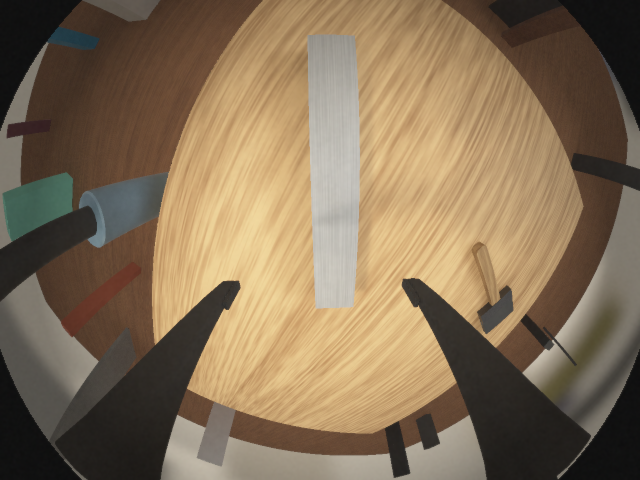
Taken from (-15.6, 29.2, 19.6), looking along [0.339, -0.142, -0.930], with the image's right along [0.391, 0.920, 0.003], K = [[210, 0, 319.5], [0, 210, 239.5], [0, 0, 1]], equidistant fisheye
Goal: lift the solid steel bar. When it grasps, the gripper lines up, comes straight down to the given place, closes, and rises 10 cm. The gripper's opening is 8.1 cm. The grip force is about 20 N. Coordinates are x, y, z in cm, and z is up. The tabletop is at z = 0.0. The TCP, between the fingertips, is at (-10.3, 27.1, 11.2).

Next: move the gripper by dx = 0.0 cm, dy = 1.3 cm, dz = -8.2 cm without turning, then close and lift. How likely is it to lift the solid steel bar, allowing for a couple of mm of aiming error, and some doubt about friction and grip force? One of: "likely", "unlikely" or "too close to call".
unlikely

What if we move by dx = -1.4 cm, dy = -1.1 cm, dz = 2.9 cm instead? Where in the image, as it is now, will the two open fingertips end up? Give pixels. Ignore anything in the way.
(180, 301) and (391, 306)

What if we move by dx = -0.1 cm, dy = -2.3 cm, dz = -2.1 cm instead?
(222, 274) and (353, 275)
